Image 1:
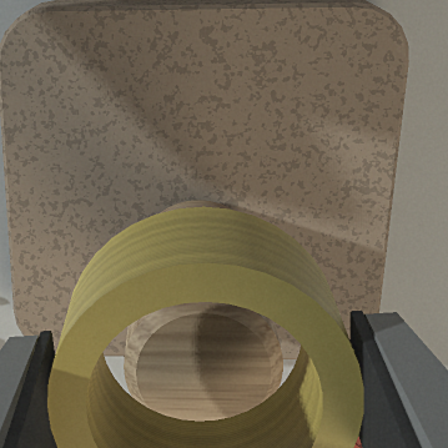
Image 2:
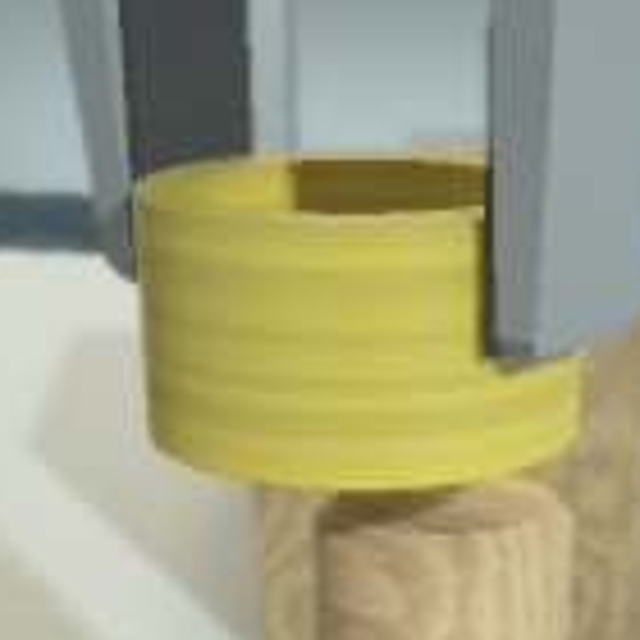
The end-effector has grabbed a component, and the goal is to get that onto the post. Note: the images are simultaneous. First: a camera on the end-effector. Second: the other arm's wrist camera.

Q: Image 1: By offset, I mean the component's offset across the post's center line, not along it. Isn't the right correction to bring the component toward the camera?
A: No
